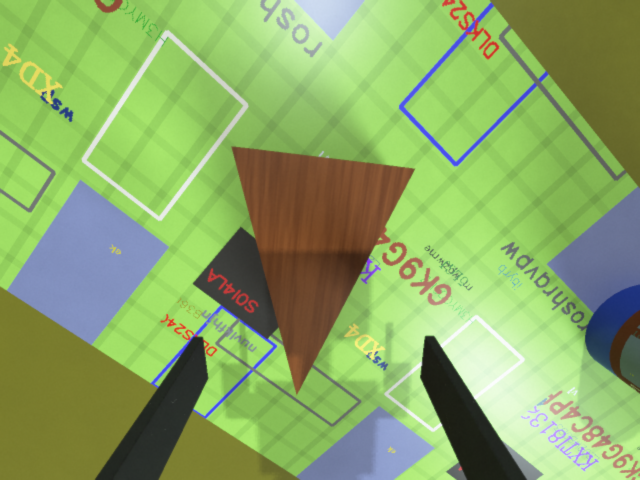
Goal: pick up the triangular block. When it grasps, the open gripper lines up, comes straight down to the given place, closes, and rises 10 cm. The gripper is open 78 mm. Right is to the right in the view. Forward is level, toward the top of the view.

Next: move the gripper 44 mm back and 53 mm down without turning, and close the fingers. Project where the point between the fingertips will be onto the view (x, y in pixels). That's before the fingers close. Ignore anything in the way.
[315, 361]

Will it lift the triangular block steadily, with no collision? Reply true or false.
false

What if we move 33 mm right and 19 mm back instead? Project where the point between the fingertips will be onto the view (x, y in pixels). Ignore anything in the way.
[401, 398]

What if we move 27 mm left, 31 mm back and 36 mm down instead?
[261, 363]

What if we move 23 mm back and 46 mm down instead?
[315, 337]

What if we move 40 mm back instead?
[314, 441]

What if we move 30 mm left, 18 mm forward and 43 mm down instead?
[253, 266]

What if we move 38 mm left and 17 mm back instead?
[213, 394]

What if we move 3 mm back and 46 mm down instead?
[315, 302]
